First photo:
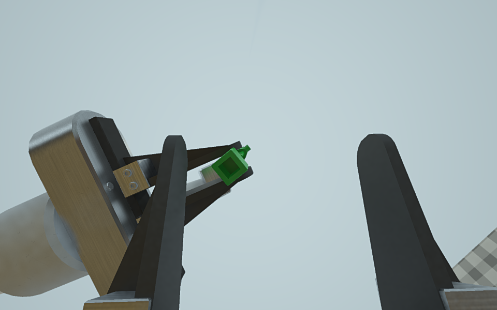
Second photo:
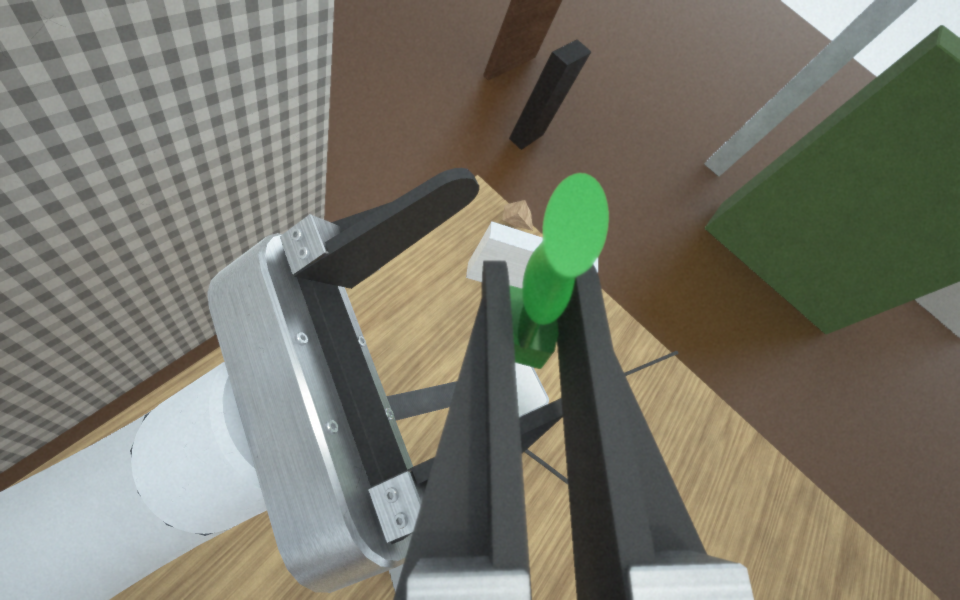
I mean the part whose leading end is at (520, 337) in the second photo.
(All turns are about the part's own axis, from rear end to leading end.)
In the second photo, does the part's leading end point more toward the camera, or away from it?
Away
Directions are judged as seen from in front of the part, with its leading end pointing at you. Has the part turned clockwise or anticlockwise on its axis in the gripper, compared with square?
Anticlockwise
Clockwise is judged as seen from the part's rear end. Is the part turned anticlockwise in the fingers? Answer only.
No
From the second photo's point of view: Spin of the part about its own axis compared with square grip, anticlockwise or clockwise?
Clockwise
